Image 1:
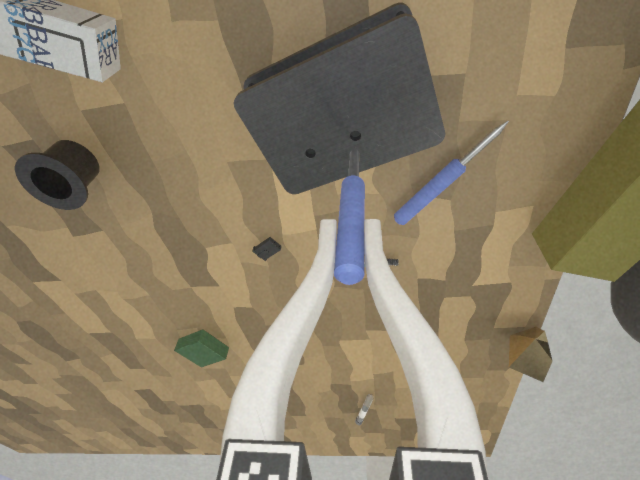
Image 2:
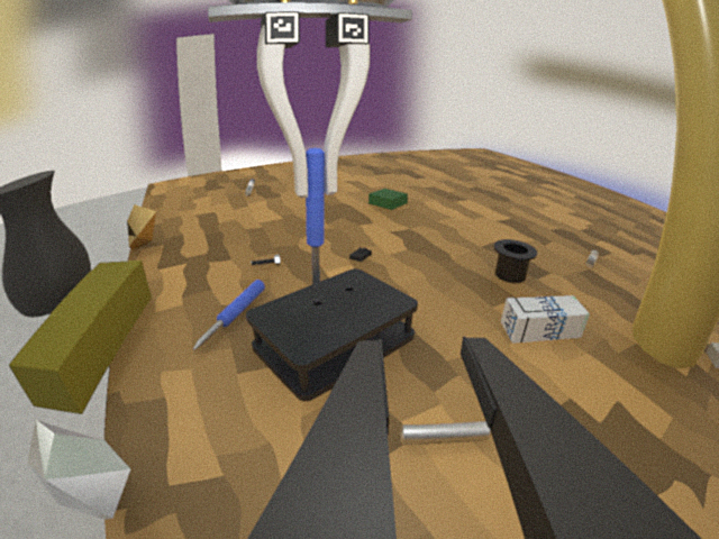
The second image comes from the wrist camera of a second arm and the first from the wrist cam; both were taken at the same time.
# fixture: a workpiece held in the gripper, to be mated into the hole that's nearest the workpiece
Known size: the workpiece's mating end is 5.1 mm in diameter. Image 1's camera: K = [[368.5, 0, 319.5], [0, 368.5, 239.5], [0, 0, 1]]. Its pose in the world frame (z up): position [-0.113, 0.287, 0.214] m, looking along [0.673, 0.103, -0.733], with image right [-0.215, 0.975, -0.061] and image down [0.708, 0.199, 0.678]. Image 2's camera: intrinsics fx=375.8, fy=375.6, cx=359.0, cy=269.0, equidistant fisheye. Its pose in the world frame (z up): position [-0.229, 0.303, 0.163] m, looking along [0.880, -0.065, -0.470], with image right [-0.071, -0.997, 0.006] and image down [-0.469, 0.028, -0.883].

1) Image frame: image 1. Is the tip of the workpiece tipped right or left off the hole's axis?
right
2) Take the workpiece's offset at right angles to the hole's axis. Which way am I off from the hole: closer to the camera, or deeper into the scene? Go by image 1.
Deeper into the scene.
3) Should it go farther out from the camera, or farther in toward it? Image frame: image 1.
Farther in toward the camera, 3 mm.
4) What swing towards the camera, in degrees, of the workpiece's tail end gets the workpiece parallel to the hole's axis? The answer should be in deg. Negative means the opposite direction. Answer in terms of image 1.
0
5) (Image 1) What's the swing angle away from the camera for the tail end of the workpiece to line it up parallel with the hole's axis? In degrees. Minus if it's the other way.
0
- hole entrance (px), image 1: [355, 136]
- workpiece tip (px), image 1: [354, 146]
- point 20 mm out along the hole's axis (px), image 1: [355, 155]
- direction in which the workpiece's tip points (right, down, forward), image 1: [0.09, -0.68, 0.73]
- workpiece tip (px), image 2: [316, 293]
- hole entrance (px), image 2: [317, 303]
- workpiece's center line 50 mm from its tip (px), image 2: [315, 221]
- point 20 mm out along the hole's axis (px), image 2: [315, 276]
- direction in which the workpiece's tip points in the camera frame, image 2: [-0.04, 0.89, 0.46]
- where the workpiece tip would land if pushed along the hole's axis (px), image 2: [316, 300]
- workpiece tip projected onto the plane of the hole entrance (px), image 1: [354, 141]
